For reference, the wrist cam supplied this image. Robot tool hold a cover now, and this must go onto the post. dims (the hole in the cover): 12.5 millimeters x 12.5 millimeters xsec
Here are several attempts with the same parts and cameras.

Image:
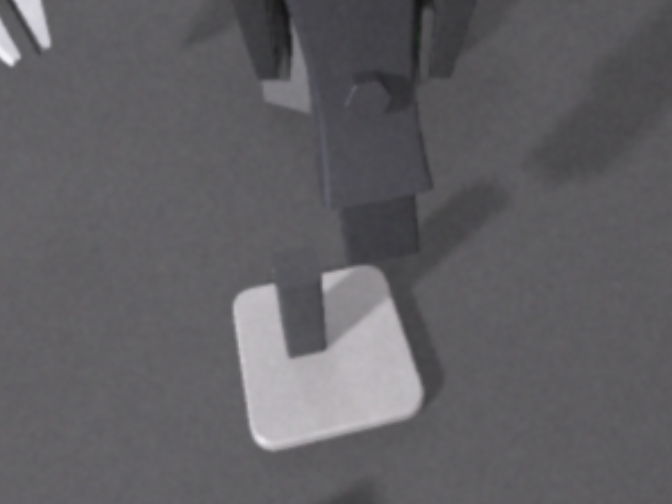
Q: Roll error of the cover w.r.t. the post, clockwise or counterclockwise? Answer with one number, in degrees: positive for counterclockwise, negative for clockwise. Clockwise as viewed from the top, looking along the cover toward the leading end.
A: -5.0
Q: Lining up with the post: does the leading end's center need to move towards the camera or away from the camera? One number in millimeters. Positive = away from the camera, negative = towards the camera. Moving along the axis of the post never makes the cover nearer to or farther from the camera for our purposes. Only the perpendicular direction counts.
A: -5.4
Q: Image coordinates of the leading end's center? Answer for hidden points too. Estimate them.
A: (378, 236)
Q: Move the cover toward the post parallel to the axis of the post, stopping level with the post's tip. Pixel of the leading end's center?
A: (377, 247)

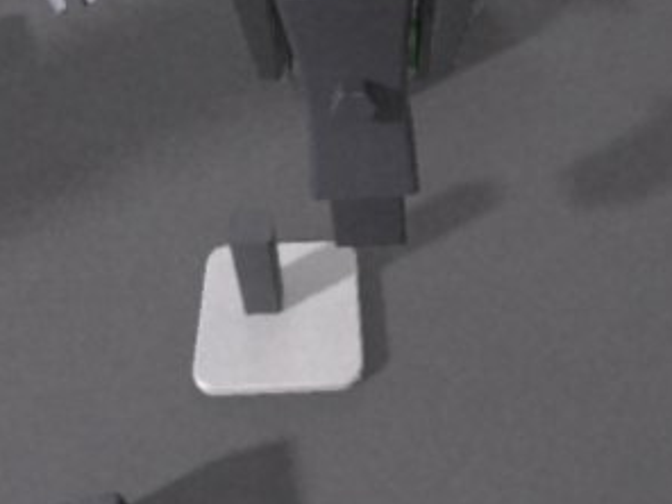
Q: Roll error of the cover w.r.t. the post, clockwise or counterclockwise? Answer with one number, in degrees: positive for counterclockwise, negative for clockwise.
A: -2.9
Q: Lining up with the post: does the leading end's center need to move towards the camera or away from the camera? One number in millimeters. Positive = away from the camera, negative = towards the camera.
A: 4.9
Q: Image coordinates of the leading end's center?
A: (369, 220)
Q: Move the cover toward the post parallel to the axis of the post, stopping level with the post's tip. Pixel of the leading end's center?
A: (369, 228)

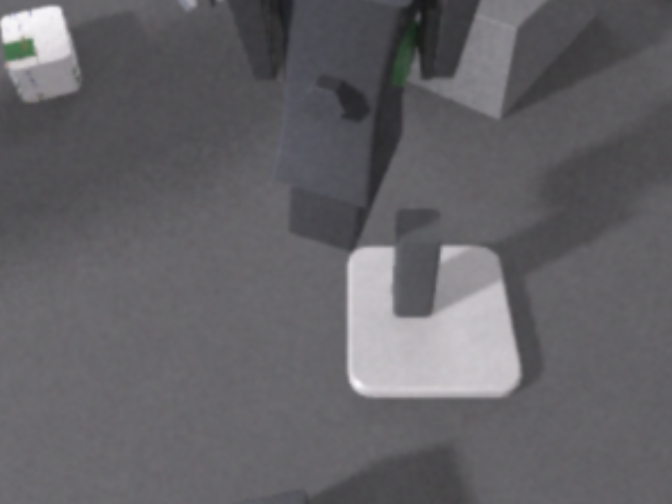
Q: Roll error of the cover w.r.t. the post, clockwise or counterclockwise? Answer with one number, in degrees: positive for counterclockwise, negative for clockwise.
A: -18.0
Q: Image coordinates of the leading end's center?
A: (331, 218)
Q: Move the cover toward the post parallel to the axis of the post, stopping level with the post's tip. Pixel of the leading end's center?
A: (331, 225)

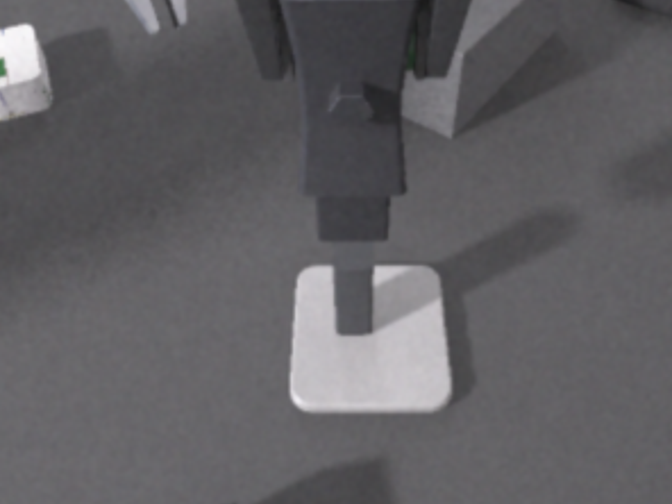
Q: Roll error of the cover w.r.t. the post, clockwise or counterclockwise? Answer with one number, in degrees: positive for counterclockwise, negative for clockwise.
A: 0.0
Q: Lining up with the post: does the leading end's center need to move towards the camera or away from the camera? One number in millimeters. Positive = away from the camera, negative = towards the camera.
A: 0.0
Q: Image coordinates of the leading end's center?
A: (352, 215)
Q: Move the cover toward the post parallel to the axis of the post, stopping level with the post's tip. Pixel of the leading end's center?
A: (353, 252)

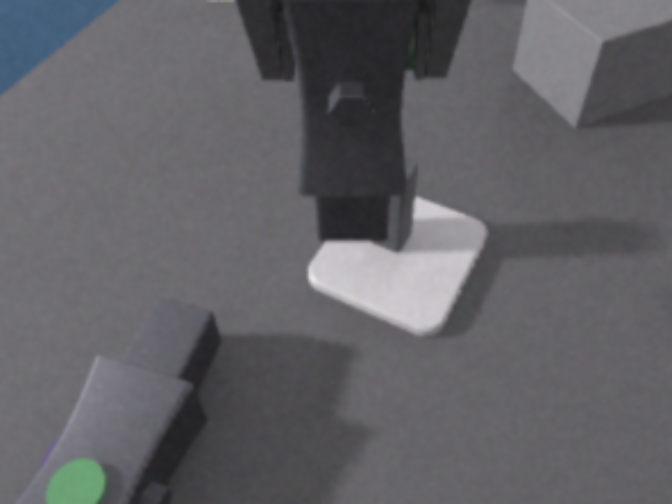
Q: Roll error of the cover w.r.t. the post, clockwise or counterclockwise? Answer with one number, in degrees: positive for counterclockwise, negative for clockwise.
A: 27.9
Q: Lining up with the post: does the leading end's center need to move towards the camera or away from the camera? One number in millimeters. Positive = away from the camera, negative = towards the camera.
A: 31.4
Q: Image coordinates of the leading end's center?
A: (352, 215)
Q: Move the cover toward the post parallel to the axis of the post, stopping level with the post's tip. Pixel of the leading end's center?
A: (353, 242)

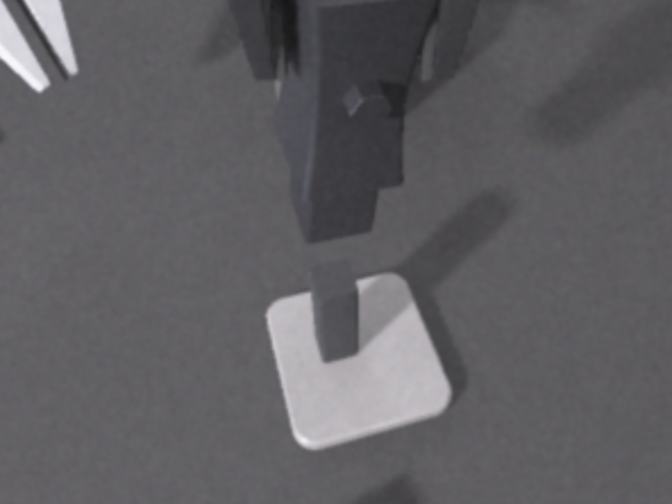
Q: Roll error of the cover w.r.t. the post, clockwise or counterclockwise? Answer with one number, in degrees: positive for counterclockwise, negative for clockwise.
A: 1.6
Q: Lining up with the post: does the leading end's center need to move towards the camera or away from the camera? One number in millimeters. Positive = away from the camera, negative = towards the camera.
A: -9.1
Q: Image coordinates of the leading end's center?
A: (330, 212)
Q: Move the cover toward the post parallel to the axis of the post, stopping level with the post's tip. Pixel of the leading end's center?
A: (331, 252)

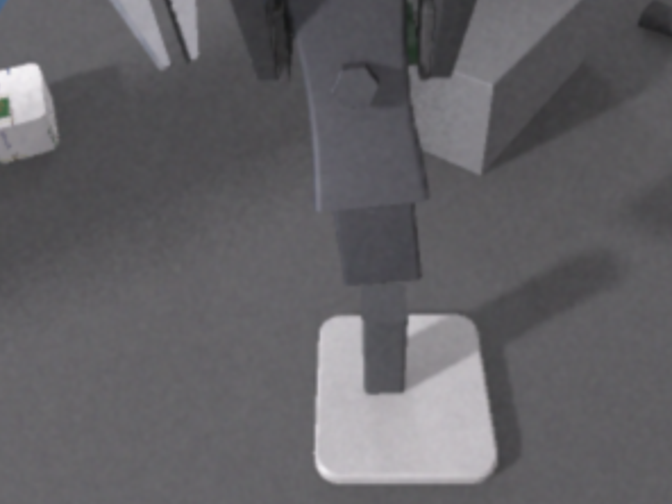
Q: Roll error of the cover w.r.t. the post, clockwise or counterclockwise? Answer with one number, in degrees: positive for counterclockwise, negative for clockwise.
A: 0.0
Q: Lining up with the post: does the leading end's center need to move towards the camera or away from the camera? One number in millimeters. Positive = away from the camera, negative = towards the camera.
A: -2.6
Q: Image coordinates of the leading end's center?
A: (382, 262)
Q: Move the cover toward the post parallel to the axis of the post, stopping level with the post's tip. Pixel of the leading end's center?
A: (382, 294)

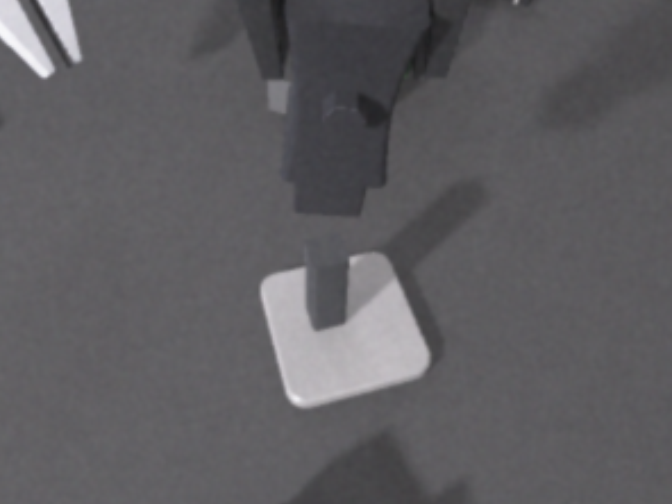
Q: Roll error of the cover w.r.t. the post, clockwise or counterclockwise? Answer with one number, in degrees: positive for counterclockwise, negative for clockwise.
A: -17.3
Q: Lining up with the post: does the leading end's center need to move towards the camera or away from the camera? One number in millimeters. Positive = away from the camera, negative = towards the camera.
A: 0.1
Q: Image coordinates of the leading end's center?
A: (327, 187)
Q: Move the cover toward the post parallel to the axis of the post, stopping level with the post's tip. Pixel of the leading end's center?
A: (326, 250)
